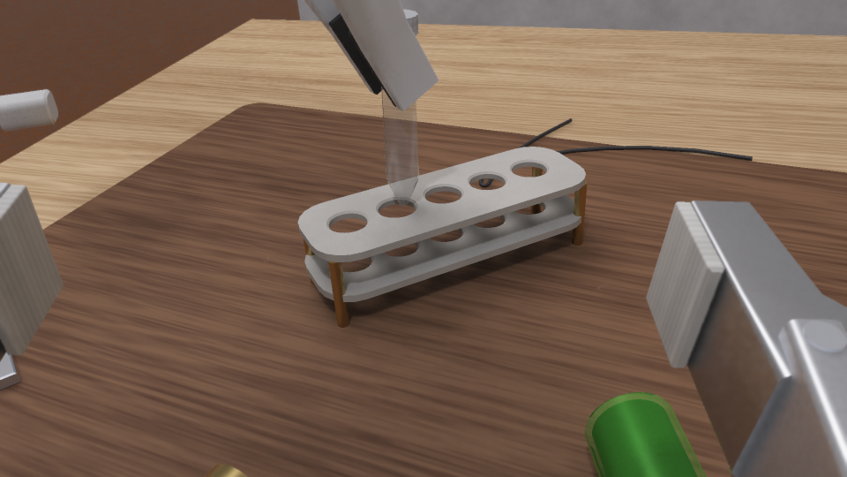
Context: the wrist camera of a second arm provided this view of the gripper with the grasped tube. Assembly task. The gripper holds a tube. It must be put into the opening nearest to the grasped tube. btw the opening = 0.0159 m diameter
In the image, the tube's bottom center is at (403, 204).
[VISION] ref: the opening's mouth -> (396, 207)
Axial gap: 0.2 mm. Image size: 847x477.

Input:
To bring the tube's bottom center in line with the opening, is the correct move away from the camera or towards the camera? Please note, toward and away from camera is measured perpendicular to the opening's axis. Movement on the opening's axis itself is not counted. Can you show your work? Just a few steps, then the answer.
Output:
Bottom at (403, 204), opening at (396, 207)
Gap along the axis ≈ 0.2 mm
Pushed straight in, it lands at (403, 204)
Its miss has a component of 1.9 px away from the camera
Scale that way ≈ 1.18 px/mm
Offset = 1.9 / 1.18 = 1.6 mm
Final answer: towards

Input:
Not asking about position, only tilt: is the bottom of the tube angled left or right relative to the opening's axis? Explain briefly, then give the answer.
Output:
Bottom at (403, 204)
30 mm back along its center line: (400, 137)
If it were straight, that would be at (398, 138)
The difference has a component of 2.4 px right
At about 2.51 px/mm, that's 2.4 / 2.51 = 1.0 mm
Its upper end leans asin(1.0 / 30) = 2° that way, so its bottom points left
Final answer: left

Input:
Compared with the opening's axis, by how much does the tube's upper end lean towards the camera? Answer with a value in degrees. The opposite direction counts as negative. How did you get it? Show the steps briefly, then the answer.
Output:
If it were straight, the tube would be seen about 61° from end-on
It's seen about 62° from end-on
Its upper end leans 62 - 61 = 1° away from the camera, so its bottom points towards the camera
Final answer: -1
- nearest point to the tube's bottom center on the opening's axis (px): (396, 206)
